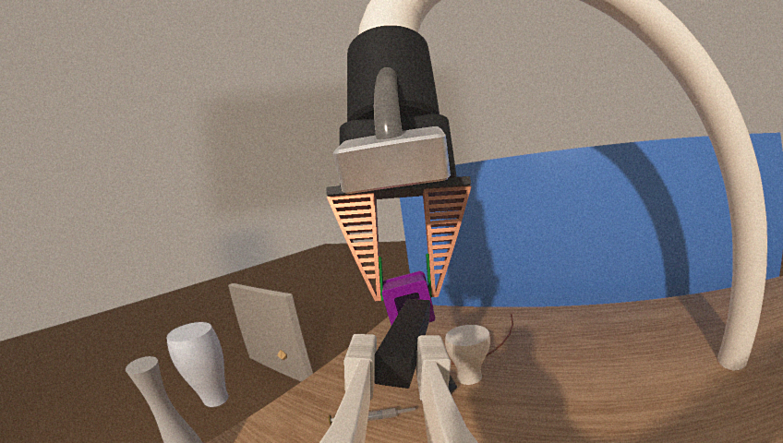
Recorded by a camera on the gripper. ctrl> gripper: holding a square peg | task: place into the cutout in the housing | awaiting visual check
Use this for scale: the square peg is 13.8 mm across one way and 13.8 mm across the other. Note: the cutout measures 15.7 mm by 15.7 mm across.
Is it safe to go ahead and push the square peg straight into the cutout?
Not yet. Tilt the square peg's back end 13 degrees to the right, pivoting on its tip. Turn it 16 degrees anticlockwise, as seen from its back end. Move the square peg 4.6 mm to the left and 0.8 mm away from the viewer. Then push it straight in.

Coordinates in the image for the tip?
[417, 310]

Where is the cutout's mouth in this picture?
[409, 306]

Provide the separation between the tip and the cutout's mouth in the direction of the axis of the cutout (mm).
13.9

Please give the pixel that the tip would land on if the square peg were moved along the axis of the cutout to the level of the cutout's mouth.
[416, 303]
